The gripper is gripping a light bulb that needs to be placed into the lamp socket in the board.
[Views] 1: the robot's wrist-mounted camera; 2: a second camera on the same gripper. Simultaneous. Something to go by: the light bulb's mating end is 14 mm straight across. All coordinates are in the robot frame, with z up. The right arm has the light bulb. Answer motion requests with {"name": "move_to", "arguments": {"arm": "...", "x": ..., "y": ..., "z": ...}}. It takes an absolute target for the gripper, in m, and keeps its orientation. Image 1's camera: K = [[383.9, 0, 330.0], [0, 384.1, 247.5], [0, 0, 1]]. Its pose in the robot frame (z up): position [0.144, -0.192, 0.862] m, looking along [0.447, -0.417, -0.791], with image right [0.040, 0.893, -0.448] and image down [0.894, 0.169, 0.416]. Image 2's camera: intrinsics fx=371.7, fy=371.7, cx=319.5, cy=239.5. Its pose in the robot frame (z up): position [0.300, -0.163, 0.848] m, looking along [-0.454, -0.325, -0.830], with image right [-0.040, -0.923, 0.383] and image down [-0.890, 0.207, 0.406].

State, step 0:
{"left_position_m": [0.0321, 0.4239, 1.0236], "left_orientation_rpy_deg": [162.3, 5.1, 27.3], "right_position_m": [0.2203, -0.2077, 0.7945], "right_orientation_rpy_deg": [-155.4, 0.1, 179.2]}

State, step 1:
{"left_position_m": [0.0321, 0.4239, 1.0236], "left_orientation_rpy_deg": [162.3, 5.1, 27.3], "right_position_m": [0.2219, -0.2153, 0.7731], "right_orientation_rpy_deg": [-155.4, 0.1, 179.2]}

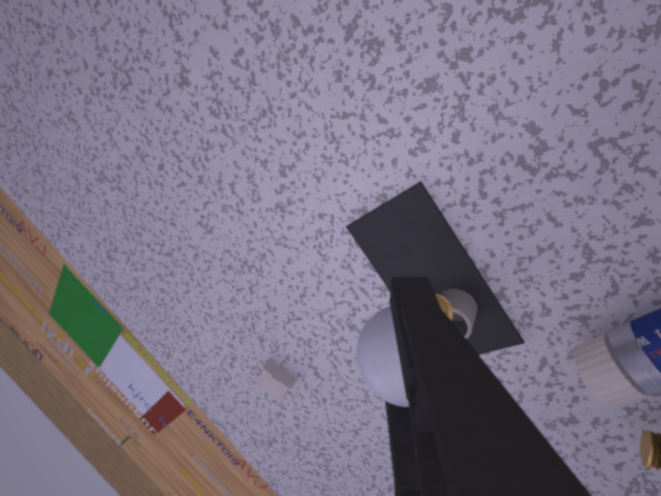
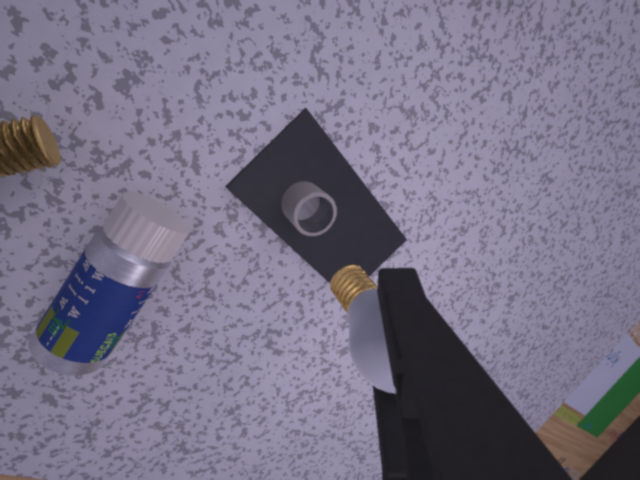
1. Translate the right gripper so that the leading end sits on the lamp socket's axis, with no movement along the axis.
{"name": "move_to", "arguments": {"arm": "right", "x": 0.2408, "y": -0.2119, "z": 0.7731}}
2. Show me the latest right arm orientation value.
[-155.4, 0.1, 179.2]
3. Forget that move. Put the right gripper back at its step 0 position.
{"name": "move_to", "arguments": {"arm": "right", "x": 0.2203, "y": -0.2077, "z": 0.7945}}
